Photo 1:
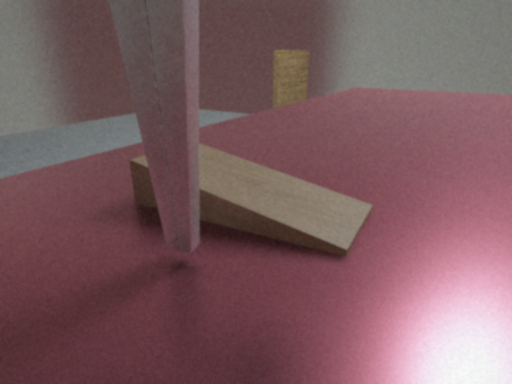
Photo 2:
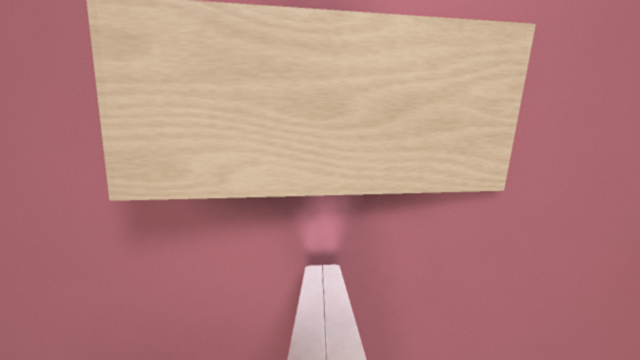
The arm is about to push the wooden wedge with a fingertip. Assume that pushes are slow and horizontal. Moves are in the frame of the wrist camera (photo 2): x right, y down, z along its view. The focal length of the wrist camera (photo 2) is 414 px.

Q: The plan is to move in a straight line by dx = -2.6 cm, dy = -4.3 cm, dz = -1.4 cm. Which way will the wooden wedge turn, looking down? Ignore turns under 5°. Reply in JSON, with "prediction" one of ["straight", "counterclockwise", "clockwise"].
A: {"prediction": "clockwise"}

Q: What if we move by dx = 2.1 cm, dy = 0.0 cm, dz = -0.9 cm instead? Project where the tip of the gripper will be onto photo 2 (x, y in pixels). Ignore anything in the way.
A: [390, 277]

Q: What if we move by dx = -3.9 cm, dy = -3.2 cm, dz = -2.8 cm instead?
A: [173, 174]

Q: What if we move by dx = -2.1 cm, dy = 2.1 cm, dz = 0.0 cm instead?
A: [258, 335]
